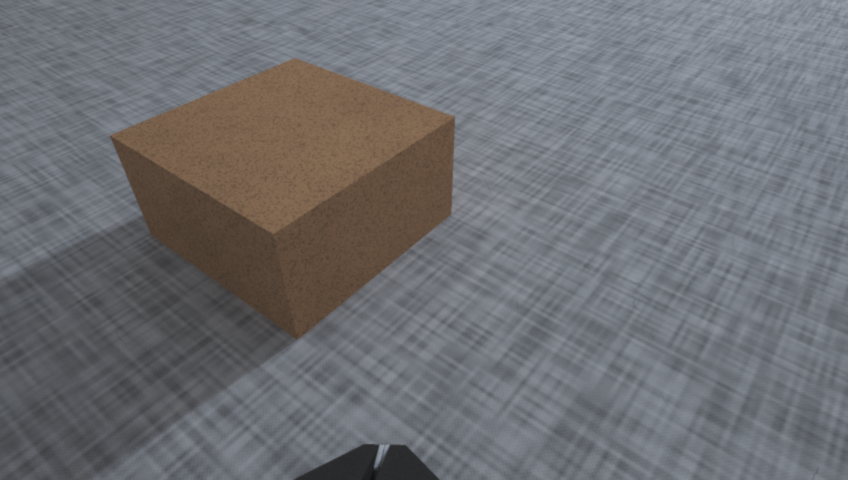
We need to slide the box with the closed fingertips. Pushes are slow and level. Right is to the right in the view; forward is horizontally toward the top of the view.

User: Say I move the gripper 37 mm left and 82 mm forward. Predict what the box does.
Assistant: It slides, and turns clockwise by about 10° (seen from above).

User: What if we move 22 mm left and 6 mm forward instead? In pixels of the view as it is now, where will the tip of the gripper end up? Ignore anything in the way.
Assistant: (304, 436)
